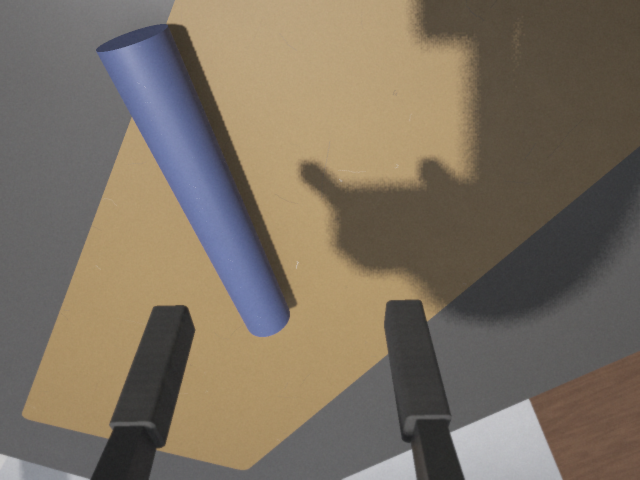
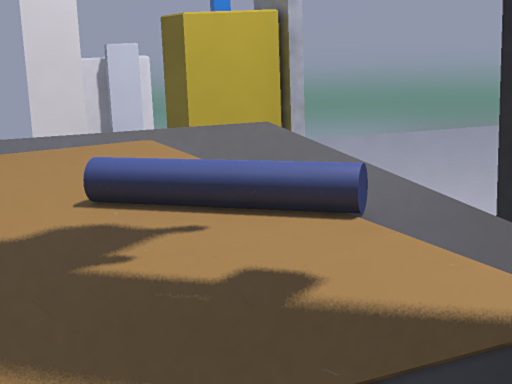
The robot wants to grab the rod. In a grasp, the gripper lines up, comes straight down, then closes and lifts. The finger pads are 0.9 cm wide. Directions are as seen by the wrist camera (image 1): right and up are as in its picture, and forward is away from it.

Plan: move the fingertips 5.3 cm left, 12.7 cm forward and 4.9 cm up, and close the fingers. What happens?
It's held firmly, and lifts cleanly.
